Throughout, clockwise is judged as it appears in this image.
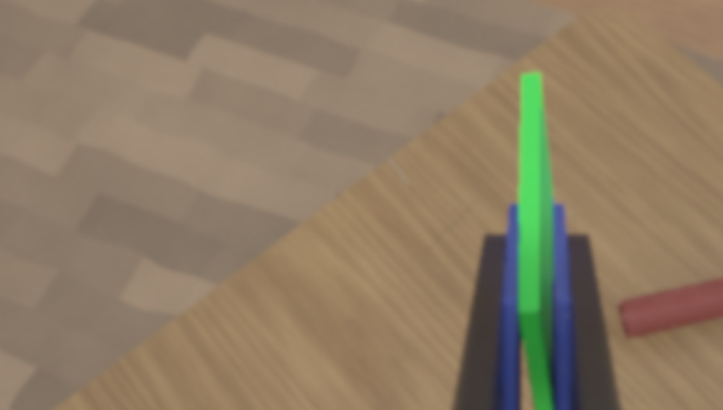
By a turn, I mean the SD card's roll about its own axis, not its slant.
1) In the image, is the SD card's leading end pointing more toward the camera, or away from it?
away
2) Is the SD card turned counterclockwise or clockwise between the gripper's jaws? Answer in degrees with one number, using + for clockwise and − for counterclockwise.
-4
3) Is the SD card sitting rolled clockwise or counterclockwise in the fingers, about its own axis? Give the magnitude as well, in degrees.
counterclockwise, 4°
